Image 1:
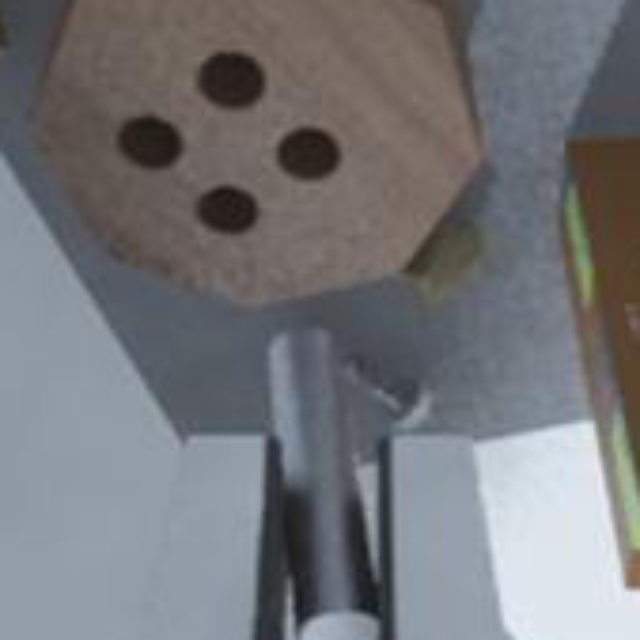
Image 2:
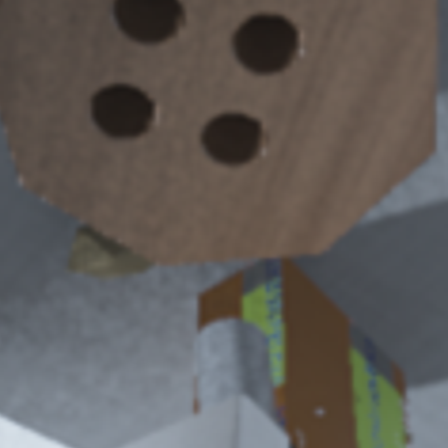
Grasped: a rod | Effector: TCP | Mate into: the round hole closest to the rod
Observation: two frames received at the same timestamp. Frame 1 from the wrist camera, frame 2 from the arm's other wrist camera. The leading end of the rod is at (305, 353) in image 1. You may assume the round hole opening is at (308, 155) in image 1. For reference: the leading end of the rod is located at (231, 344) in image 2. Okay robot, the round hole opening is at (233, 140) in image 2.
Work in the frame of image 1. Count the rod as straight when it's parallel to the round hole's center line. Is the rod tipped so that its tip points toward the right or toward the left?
Its tip points toward the left.
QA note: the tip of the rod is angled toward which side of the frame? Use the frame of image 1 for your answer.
Left
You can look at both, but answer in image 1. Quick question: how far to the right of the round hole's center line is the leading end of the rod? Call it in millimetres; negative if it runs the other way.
0.0
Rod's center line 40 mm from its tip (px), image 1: (335, 607)
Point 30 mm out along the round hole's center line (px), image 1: (306, 289)
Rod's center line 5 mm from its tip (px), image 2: (234, 374)
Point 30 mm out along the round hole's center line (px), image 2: (232, 278)
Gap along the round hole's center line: 42.0 mm
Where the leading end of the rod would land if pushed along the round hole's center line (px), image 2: (233, 140)
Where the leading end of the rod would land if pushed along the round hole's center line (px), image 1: (308, 155)
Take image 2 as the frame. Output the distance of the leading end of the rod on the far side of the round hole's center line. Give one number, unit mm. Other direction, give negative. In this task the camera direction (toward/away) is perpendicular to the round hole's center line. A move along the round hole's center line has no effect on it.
0.1
